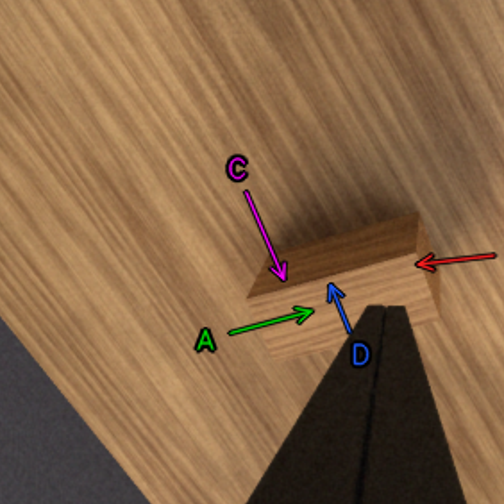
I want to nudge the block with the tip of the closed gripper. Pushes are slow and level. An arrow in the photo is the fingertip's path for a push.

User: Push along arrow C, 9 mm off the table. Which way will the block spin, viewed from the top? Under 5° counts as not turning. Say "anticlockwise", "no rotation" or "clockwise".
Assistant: anticlockwise

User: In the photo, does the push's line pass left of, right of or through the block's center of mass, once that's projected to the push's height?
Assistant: Left of it

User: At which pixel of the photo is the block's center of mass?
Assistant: (349, 284)

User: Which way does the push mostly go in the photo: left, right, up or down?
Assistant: down
